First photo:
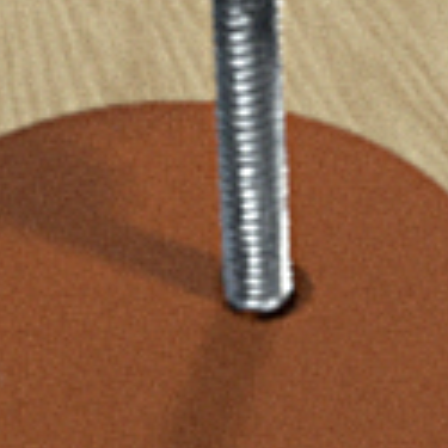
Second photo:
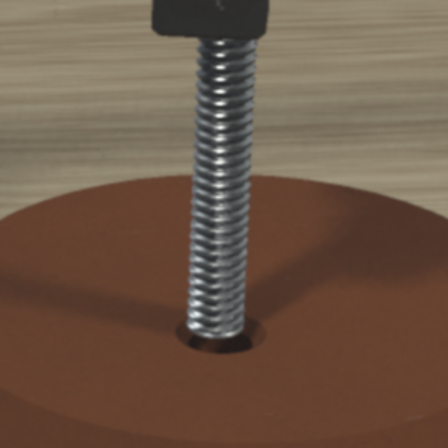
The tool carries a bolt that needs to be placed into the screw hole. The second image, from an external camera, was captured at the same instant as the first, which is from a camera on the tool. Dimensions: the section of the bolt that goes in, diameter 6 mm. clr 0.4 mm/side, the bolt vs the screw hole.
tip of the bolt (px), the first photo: [256, 290]
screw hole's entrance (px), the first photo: [262, 287]
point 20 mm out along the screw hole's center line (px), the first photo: [259, 109]
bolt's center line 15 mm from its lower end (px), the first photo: [251, 158]
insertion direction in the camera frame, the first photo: [0.06, 0.86, 0.50]
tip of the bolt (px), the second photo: [215, 327]
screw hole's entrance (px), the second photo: [220, 332]
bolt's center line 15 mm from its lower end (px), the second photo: [220, 193]
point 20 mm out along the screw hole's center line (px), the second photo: [226, 152]
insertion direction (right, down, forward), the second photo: [0.01, 0.88, 0.48]
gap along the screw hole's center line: 0.2 mm
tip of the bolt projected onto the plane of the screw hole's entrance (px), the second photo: [215, 329]
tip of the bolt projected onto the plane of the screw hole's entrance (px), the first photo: [256, 292]
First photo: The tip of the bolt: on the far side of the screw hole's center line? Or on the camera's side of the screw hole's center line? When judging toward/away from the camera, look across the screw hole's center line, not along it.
camera's side
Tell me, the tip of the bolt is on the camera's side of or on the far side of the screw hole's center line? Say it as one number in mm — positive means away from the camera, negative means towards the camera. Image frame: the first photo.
-0.7
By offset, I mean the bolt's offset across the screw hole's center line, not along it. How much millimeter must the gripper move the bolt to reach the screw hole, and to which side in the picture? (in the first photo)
0.6 mm to the right
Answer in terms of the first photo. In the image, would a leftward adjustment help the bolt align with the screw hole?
No
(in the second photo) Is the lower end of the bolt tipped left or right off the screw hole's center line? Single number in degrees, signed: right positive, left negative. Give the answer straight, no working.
-0.7
